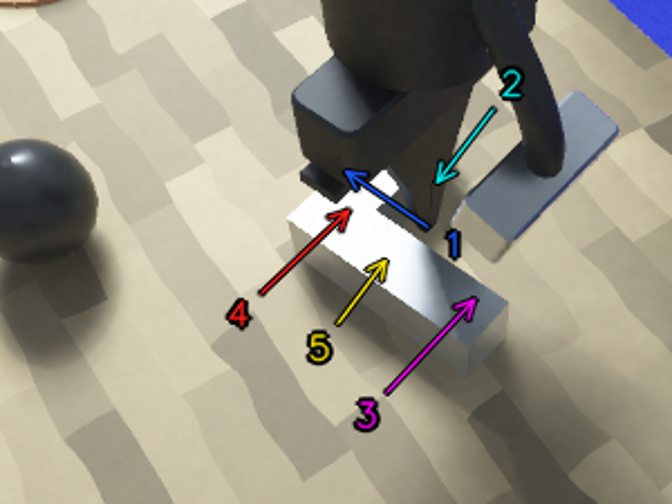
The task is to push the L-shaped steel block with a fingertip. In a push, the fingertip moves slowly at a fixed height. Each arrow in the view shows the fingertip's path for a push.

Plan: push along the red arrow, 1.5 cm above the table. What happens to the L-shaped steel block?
It slides, and turns clockwise by about 25° (seen from above).
